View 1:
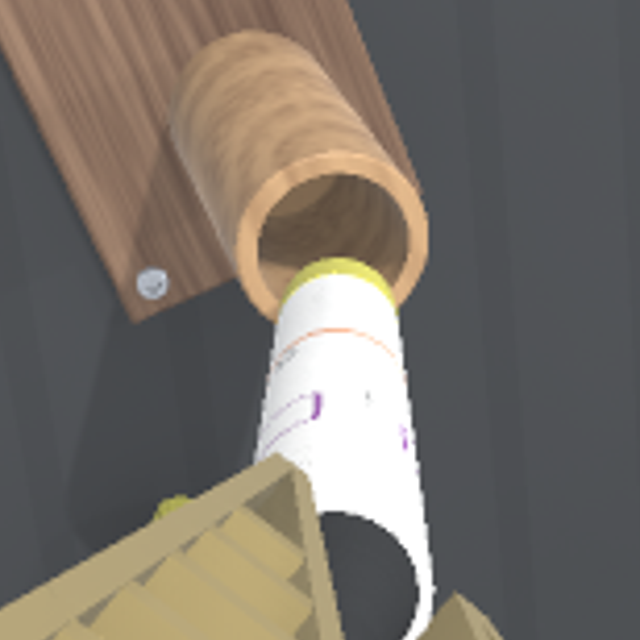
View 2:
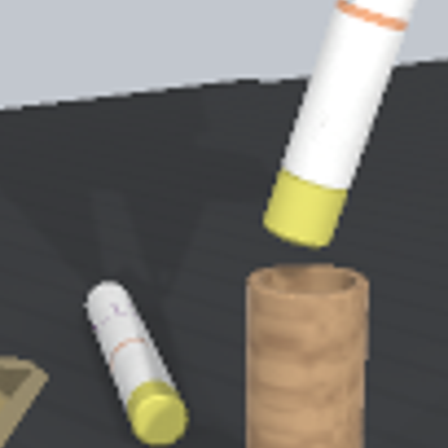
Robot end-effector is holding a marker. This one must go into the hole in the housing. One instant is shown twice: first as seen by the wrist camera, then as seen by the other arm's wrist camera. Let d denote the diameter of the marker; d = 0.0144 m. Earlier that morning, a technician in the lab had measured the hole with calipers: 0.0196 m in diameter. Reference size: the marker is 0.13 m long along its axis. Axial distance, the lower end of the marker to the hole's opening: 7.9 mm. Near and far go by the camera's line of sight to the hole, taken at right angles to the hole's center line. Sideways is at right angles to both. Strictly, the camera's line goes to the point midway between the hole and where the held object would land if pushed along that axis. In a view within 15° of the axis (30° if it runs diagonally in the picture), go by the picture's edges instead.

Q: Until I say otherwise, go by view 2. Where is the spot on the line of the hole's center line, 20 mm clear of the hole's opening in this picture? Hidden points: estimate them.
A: (310, 182)
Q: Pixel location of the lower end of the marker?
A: (294, 235)
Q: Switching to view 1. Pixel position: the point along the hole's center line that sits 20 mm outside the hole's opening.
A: (370, 307)
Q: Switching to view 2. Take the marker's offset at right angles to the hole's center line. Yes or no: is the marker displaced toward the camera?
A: No
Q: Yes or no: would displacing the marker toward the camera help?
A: Yes
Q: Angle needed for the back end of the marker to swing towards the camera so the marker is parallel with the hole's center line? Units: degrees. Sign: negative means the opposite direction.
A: -1
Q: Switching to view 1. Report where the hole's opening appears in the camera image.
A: (333, 247)
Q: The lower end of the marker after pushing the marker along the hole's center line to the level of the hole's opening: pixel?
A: (324, 290)
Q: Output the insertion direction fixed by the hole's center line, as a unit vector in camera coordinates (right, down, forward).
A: [-0.21, -0.39, 0.90]
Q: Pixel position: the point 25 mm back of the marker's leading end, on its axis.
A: (337, 356)
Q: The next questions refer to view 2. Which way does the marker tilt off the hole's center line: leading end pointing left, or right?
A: Left
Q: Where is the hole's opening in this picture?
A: (308, 279)
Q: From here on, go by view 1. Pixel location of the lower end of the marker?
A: (337, 314)
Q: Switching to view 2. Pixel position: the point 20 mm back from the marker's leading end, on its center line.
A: (327, 142)
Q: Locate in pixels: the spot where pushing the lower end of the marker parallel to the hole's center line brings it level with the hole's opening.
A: (294, 272)
